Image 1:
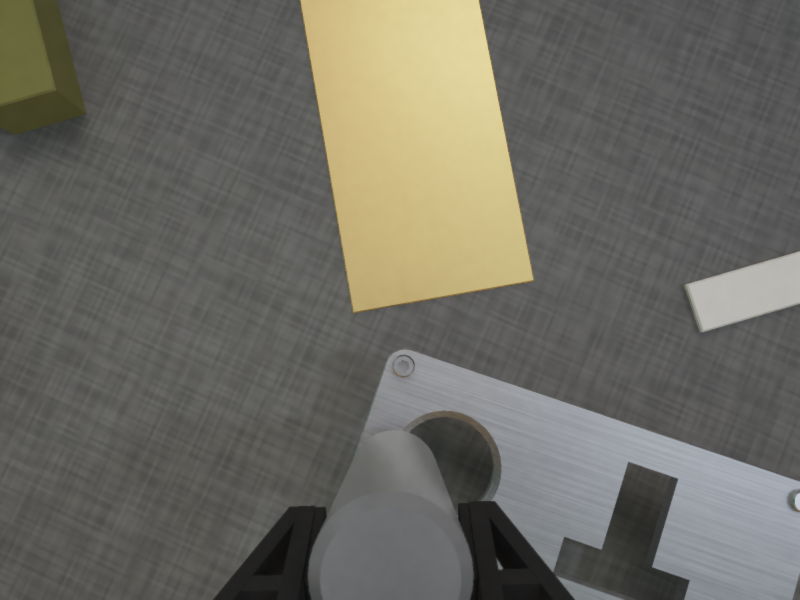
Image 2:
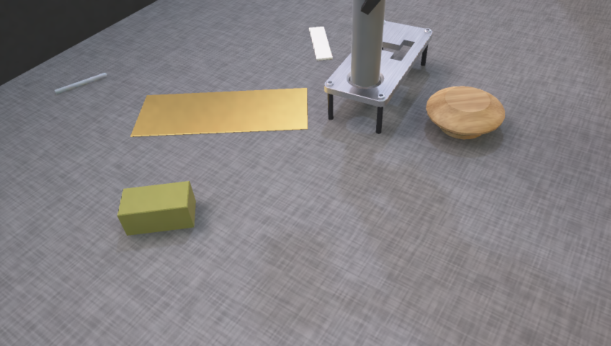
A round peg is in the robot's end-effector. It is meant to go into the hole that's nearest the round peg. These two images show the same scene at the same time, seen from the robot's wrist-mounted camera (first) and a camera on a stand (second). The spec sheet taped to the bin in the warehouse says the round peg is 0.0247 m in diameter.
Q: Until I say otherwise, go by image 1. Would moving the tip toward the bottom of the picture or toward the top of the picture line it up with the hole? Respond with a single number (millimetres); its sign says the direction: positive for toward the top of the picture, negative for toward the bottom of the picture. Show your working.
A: Tip at [394, 473], hole at [445, 467]
Gap along the axis ≈ 7.3 mm
Pushed straight in, it lands at [395, 469]
Its miss has a component of 2.1 px toward the bottom of the picture
Scale that way ≈ 3.44 px/mm
Offset = 2.1 / 3.44 = 0.6 mm
=> 0.6
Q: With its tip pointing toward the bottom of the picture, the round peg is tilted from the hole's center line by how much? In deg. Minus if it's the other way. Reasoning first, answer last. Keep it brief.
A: Tip at [394, 473]
50 mm back along its center line: [393, 508]
If it were straight, that would be at [387, 506]
The difference has a component of 2.0 px toward the bottom of the picture
At about 4.73 px/mm, that's 2.0 / 4.73 = 0.4 mm
Its tail end leans asin(0.4 / 50) = 0° that way
=> 0
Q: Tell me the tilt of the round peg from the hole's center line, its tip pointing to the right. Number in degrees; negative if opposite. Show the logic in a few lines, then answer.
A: Tip at [394, 473]
50 mm back along its center line: [393, 508]
If it were straight, that would be at [387, 506]
The difference has a component of 5.2 px to the right
At about 4.62 px/mm, that's 5.2 / 4.62 = 1.1 mm
Its tail end leans asin(1.1 / 50) = 1° that way, so its tip points to the left
=> -1
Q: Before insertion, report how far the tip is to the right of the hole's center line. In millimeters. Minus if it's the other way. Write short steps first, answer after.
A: Tip at [394, 473], hole at [445, 467]
Gap along the axis ≈ 7.3 mm
Pushed straight in, it lands at [395, 469]
Its miss has a component of 50.0 px to the left
Scale that way ≈ 3.38 px/mm
Offset = 50.0 / 3.38 = 14.8 mm
=> -14.8
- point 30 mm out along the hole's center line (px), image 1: [450, 483]
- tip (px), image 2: [364, 80]
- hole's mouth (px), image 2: [365, 78]
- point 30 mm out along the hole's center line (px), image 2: [366, 47]
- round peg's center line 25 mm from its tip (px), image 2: [366, 54]
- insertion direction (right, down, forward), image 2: [0.05, 0.71, 0.70]
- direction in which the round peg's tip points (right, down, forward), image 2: [0.04, 0.73, 0.68]
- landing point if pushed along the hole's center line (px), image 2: [364, 87]
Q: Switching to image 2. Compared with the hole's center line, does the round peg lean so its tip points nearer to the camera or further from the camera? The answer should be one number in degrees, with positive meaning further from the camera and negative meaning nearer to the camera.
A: -1
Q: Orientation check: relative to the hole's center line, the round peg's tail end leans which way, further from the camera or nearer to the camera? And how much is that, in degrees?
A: 1° further
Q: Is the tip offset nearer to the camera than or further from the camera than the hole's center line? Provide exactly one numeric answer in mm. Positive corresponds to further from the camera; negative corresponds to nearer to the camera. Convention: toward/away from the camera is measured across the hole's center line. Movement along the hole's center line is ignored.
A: -14.8
